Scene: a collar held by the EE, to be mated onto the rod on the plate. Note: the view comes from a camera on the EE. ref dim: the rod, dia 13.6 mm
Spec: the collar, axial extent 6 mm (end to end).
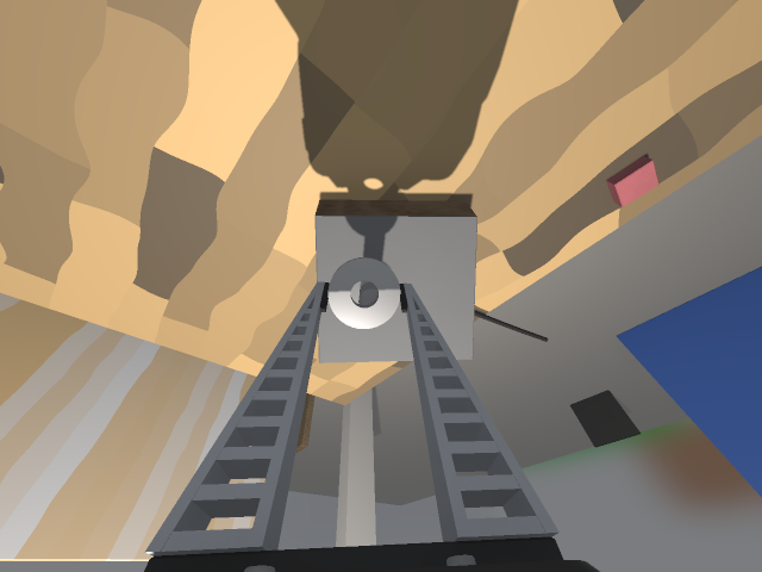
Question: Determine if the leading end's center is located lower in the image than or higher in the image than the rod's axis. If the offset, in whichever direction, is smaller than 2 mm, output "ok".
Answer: Higher

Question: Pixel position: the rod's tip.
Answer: (371, 302)

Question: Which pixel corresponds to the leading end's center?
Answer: (364, 292)

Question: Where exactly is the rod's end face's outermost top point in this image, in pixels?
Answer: (371, 293)

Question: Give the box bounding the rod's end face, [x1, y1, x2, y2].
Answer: [362, 293, 380, 310]

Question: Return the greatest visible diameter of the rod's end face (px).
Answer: 18

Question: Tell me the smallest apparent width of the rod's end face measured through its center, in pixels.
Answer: 18

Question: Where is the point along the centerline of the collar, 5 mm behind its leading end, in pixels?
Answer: (364, 294)

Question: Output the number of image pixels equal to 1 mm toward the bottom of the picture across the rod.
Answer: 1.9

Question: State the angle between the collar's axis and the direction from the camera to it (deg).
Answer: 12

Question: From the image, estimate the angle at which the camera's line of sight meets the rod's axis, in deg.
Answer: 9

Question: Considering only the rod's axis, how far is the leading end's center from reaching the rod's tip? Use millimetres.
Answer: Unclear when looking along the axis: probably 0 to 7 mm. A look from the side would settle it.

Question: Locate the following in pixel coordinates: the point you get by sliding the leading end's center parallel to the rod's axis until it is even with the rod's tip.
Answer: (364, 291)

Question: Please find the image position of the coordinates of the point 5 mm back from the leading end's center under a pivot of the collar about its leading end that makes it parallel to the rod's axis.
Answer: (364, 293)
